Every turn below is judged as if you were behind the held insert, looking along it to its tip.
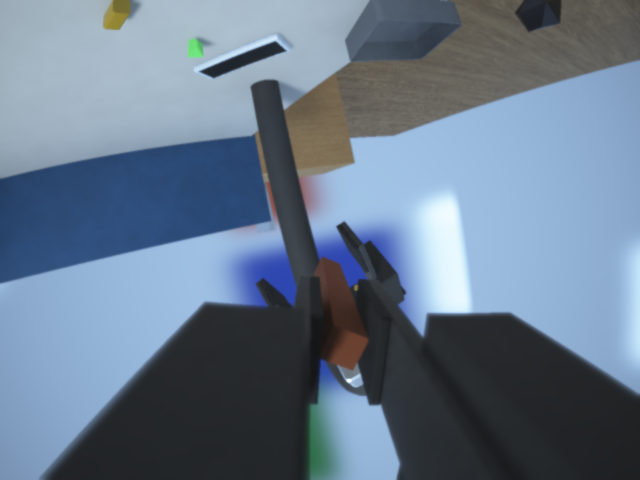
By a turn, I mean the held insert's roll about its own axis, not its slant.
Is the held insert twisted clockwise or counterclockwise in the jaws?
clockwise
